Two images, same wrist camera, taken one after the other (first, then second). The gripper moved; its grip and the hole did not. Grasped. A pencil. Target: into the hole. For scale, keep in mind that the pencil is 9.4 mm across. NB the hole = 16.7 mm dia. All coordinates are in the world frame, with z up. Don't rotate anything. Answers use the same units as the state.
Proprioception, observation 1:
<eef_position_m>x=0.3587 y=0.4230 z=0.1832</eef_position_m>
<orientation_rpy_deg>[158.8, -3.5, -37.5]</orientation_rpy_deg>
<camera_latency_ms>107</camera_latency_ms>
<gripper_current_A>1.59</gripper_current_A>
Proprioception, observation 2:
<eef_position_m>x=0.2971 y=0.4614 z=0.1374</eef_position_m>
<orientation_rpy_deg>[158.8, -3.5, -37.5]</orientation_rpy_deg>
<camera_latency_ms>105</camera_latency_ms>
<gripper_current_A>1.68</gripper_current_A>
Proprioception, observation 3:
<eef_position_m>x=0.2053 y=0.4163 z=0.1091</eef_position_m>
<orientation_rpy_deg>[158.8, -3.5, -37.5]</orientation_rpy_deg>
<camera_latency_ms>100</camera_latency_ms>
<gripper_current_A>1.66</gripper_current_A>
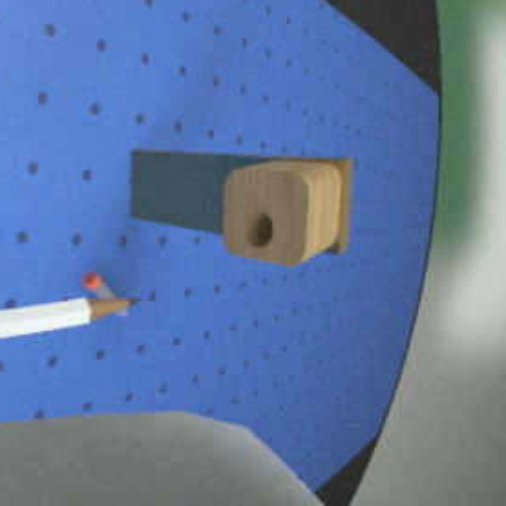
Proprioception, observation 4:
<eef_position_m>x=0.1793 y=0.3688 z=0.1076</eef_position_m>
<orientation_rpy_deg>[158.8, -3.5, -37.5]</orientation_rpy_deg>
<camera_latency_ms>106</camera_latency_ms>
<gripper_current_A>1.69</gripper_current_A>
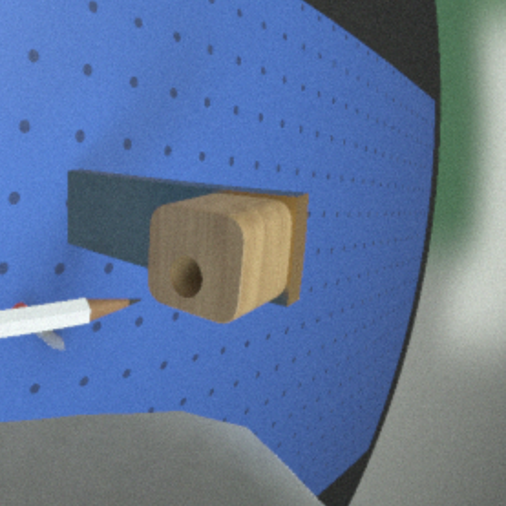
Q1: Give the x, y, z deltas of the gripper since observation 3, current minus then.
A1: x=-0.0260 y=-0.0475 z=-0.0015
